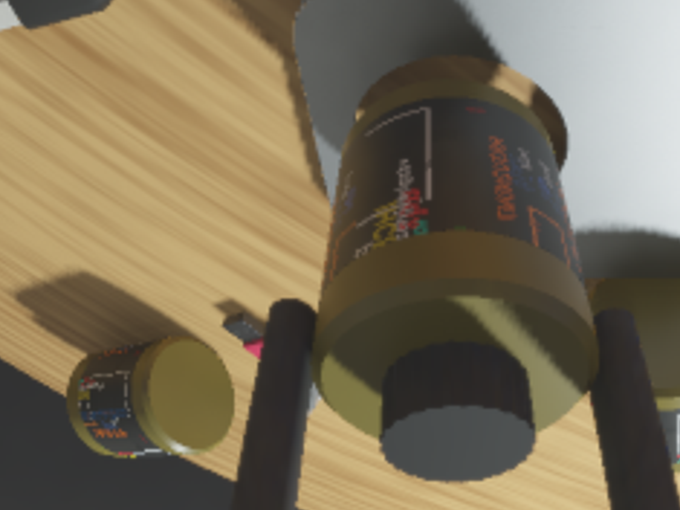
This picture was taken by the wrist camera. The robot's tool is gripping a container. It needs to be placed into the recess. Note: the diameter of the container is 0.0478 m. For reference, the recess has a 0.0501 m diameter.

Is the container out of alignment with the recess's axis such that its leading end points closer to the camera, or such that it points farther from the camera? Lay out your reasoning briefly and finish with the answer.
Leading end at x=447, y=166
50 mm back along its center line: x=454, y=339
If it were straight, that would be at x=415, y=359
The difference has a component of 21.1 px closer to the camera
At about 2.82 px/mm, that's 21.1 / 2.82 = 7.5 mm
Its back end leans asin(7.5 / 50) = 9° that way, so its leading end points farther from the camera
=> Farther
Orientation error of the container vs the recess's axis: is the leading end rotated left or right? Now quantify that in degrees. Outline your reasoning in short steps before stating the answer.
Leading end at x=447, y=166
50 mm back along its center line: x=454, y=339
If it were straight, that would be at x=415, y=359
The difference has a component of 34.6 px right
At about 5.7 px/mm, that's 34.6 / 5.7 = 6.1 mm
Its back end leans asin(6.1 / 50) = 7° that way, so its leading end points left
=> Left, 7°
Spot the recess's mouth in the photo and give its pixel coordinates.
x=460, y=143
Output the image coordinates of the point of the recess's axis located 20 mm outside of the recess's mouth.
x=450, y=207
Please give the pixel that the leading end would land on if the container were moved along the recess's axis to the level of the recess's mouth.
x=450, y=145
